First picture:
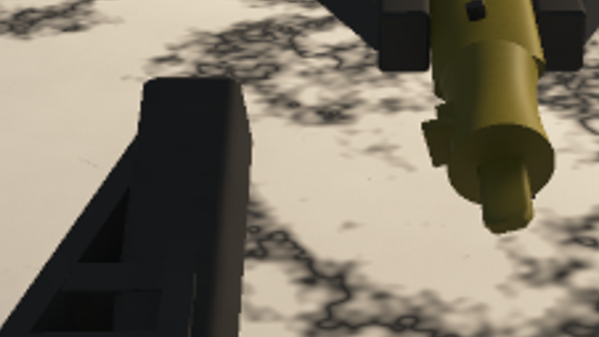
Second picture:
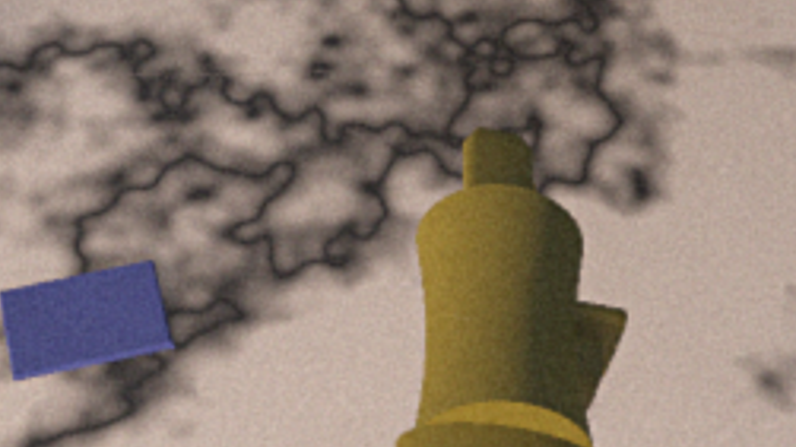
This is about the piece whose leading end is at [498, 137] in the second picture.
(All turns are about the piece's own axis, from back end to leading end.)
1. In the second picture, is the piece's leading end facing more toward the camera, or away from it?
away
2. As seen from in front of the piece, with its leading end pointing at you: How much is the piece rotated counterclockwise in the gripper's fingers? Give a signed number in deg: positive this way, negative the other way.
15
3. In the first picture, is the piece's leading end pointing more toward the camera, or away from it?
toward
